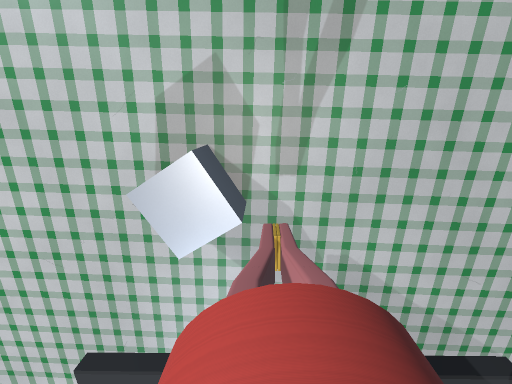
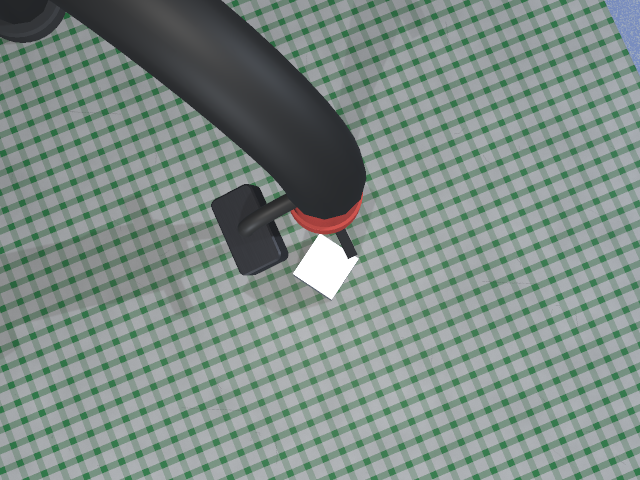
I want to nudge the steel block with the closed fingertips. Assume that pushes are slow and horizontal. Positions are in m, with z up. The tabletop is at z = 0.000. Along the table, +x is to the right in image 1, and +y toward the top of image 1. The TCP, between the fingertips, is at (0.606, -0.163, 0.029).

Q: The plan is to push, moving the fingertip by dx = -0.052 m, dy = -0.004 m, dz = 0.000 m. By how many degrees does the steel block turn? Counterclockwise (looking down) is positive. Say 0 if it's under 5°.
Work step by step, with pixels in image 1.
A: The push goes from (275, 239) to (189, 244).
In image 1, it goes mostly left.
The center of mass is at (193, 198). Projected to the push's height, it's at (188, 205).
The push's line passes below the center of mass.
Pushing left, below the center of mass, turns it clockwise.
Answer: -20
